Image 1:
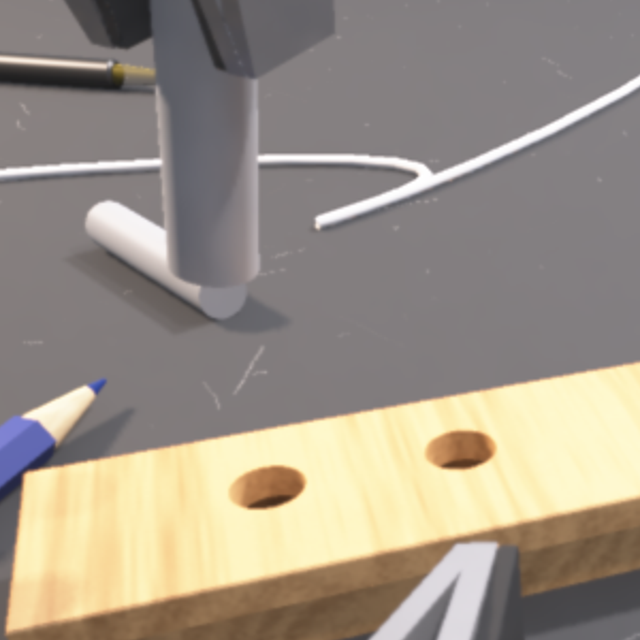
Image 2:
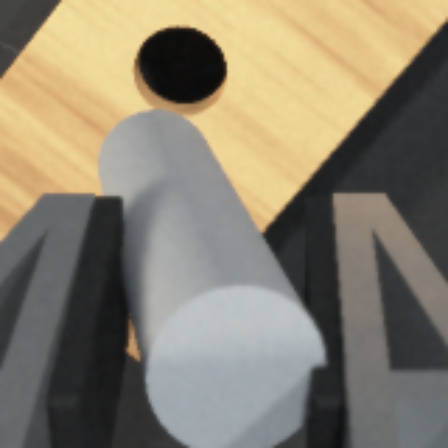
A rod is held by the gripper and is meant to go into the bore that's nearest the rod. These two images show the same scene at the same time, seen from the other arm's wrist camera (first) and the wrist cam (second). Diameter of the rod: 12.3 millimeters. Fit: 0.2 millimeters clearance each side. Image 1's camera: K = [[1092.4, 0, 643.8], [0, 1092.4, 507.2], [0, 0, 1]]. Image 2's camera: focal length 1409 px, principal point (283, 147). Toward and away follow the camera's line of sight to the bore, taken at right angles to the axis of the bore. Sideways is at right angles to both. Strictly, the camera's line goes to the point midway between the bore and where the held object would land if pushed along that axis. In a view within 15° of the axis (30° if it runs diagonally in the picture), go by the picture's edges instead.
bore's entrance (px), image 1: (267, 487)
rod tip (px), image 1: (213, 266)
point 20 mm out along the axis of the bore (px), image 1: (242, 382)
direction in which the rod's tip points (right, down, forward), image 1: [-0.21, 0.77, 0.61]
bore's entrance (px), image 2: (180, 71)
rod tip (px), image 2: (154, 165)
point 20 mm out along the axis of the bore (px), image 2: (168, 114)
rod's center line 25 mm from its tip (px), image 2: (180, 230)
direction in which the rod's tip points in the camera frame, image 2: [-0.18, -0.22, 0.96]
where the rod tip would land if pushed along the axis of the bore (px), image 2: (180, 71)
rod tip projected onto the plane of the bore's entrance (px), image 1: (267, 486)

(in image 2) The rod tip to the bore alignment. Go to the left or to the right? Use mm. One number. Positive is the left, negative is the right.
0.0

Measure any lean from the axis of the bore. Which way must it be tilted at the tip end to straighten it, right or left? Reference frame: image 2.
right

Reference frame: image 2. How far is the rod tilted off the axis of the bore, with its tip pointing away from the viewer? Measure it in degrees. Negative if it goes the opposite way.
7

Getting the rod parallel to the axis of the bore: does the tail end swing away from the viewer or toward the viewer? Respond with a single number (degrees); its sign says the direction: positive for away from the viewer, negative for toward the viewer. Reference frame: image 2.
7
